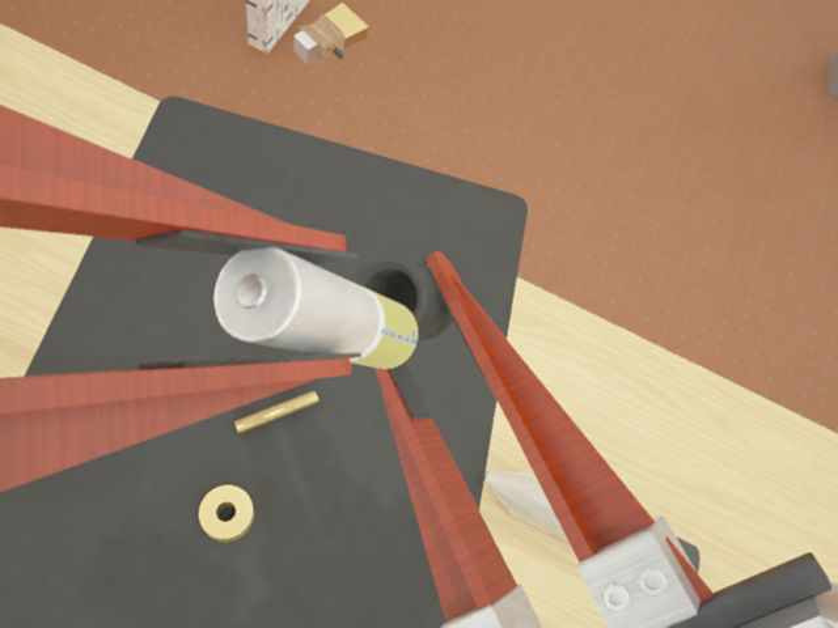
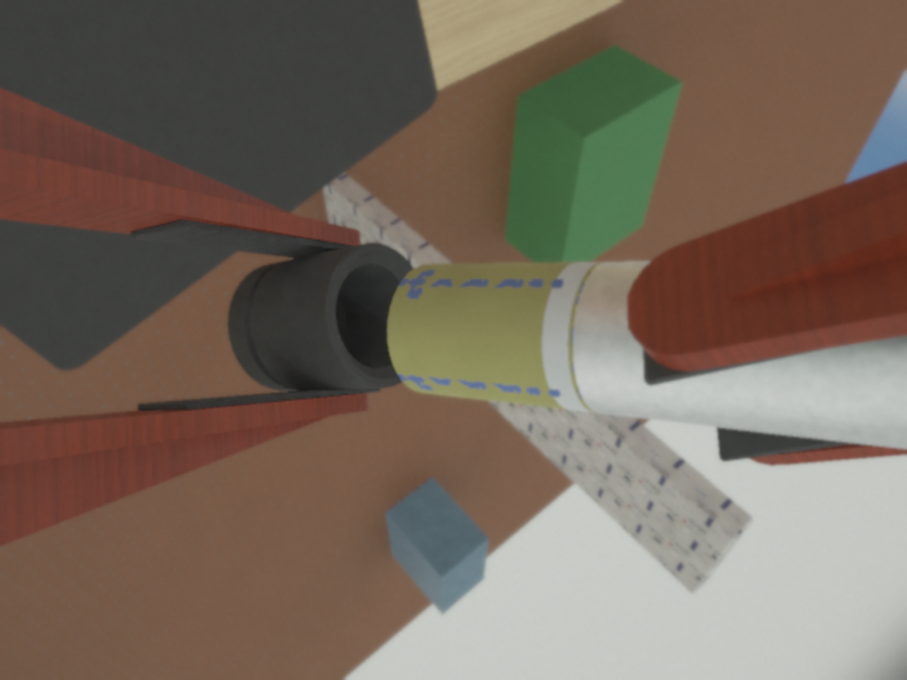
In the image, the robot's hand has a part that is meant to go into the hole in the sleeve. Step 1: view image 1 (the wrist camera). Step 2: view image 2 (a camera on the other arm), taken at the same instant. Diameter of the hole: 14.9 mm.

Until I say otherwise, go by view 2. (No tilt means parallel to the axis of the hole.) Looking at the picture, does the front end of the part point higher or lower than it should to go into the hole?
higher
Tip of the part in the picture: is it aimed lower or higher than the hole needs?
higher
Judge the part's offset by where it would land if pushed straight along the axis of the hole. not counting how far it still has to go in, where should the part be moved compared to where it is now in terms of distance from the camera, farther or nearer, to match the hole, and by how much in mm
farther, 12.6 mm
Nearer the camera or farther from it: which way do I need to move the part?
Farther from it.
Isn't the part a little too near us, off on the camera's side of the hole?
Yes
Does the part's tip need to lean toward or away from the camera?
It needs to lean away from the camera.
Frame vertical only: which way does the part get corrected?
Toward the top
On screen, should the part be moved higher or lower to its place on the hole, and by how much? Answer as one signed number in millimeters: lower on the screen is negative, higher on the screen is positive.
+2.2 mm
